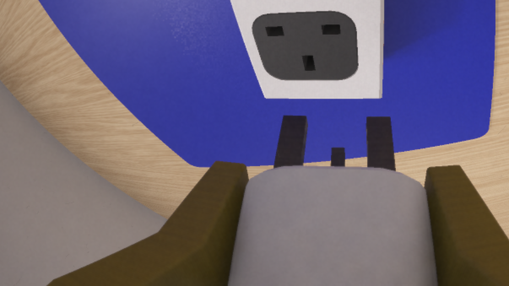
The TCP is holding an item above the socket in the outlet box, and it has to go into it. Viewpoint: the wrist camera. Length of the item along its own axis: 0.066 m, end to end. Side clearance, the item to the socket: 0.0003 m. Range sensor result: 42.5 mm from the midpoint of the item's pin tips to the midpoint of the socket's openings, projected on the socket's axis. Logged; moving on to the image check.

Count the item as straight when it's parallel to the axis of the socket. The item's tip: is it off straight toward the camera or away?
Away, by 3°.

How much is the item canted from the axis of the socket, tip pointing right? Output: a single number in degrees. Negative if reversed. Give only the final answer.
-1

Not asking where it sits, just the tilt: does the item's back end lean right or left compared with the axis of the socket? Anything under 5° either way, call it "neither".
neither

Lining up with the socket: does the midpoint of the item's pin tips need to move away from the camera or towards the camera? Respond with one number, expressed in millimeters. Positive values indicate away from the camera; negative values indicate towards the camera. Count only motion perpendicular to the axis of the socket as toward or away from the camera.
5

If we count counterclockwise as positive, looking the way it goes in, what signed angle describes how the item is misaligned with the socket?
-3°

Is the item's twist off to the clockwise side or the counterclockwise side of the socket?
clockwise
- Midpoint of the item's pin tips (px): (337, 139)
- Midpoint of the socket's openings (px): (306, 49)
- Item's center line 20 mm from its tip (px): (335, 203)
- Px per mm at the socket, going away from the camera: 1.9
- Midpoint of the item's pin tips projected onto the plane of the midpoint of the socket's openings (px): (345, 45)
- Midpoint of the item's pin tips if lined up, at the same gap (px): (286, 141)
